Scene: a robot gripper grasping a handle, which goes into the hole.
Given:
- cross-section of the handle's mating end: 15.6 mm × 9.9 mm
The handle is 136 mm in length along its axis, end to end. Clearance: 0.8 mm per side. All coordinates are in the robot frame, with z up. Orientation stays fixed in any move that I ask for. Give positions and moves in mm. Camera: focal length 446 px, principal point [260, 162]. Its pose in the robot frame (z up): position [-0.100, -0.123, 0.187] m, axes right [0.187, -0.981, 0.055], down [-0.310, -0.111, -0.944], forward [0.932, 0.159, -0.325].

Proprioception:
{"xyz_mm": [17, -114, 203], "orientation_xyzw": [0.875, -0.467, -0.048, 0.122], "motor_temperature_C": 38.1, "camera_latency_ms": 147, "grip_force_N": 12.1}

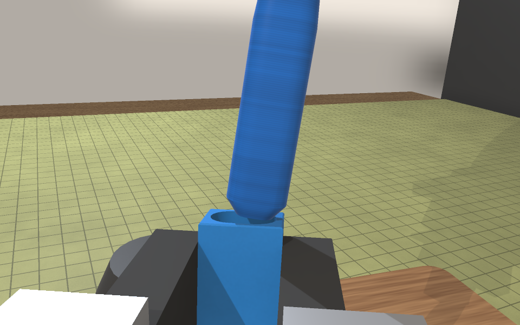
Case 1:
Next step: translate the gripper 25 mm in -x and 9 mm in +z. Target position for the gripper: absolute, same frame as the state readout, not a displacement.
[-8, -114, 212]

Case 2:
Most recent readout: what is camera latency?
147 ms
